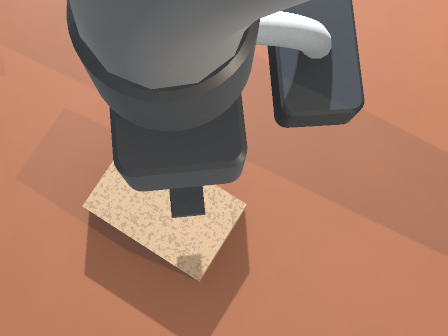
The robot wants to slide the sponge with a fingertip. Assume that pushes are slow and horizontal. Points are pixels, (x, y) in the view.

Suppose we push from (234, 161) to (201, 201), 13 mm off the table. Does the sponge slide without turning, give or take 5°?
No.

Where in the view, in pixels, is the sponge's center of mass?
(165, 207)
